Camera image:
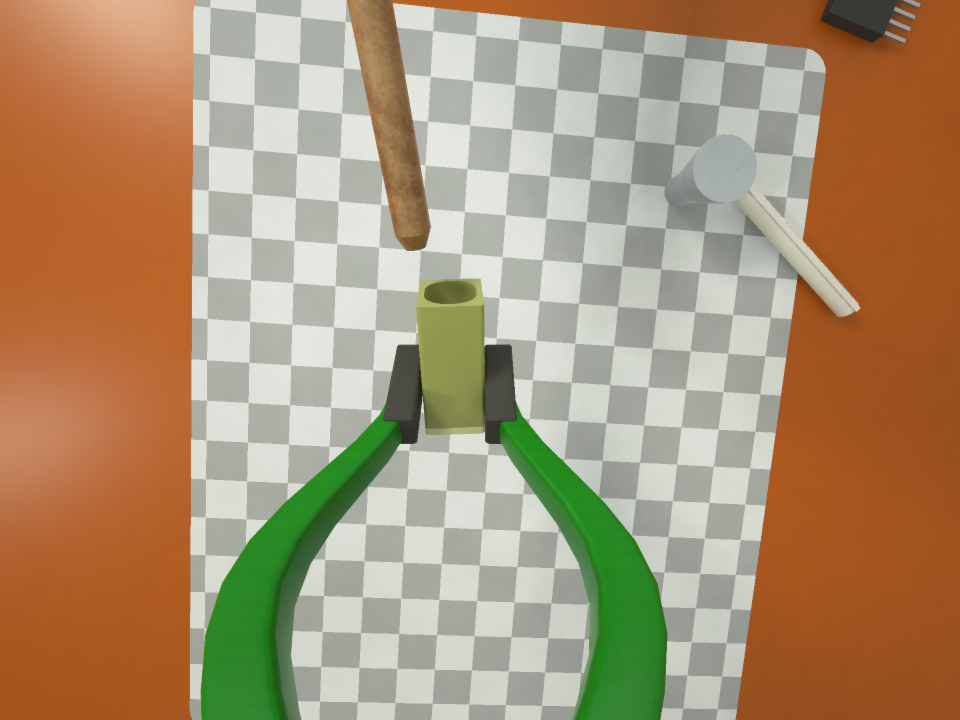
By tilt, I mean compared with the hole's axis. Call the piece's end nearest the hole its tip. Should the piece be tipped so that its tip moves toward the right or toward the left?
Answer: Its tip should move toward the left.

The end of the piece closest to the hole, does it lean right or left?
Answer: It leans right.

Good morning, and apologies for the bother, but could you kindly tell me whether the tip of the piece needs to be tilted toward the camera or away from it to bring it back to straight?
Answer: Away

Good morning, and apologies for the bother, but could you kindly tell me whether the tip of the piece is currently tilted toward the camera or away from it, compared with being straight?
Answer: Toward

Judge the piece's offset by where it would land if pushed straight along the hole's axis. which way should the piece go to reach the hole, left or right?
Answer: right

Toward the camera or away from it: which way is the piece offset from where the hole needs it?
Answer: Away

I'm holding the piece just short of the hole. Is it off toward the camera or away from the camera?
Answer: It's off away from the camera.
